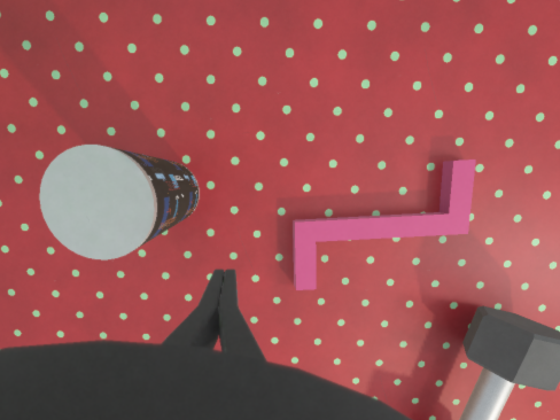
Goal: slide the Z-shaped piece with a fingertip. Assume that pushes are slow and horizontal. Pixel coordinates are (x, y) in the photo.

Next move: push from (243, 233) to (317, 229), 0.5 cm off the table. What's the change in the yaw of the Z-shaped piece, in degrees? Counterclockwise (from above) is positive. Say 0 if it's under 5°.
0
